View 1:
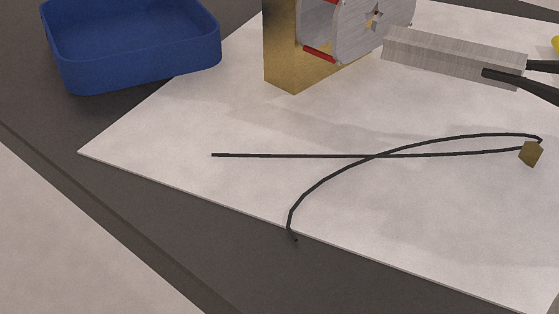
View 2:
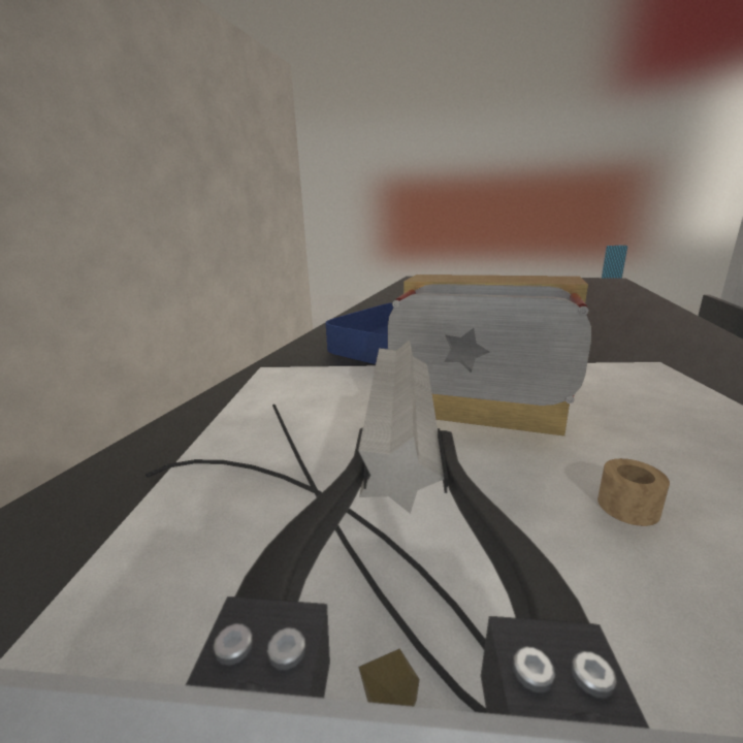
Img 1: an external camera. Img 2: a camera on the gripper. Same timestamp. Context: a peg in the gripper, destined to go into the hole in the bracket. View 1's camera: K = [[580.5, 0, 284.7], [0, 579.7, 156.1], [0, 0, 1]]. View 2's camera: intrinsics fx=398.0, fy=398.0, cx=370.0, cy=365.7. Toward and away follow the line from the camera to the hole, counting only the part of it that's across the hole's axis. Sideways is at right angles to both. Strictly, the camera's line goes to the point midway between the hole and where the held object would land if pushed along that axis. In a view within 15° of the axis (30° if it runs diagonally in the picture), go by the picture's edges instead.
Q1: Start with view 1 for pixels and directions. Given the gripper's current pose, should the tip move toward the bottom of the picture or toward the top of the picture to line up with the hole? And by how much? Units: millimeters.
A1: up, 12.6 mm

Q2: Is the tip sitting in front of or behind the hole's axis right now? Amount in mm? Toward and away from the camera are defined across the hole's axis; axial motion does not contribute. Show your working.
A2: View 1: tip at (386, 42), hole at (372, 18)
View 2: tip at (400, 363), hole at (464, 350)
Let g be the gap along the axis, d the offset away from view 1's camera, and s the offset downward in view 1
s ≈ 12.6 mm
In view 1 it looks 15.1 mm out along the axis: 0.86 g + 0.52 d - 0.01 s = 15.1
In view 2 it looks -26.1 mm across the axis (right is positive): 0.98 d - 0.2 s = -26.1
Solving: g = 32.3 mm, d = -24.1 mm
So: in front, 24.1 mm

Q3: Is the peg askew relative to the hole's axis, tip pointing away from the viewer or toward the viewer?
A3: toward

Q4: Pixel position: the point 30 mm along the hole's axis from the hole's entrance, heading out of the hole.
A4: (405, 30)

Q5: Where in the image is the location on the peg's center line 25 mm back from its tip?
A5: (420, 50)

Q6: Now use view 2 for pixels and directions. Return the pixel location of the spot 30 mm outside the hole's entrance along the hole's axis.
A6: (456, 368)

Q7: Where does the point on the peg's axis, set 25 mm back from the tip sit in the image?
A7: (399, 383)

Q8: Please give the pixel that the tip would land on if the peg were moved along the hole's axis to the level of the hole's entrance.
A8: (415, 345)

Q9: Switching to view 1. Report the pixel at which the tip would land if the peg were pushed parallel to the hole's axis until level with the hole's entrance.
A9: (350, 29)

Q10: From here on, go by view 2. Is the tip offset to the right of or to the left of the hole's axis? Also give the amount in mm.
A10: left, 24.4 mm
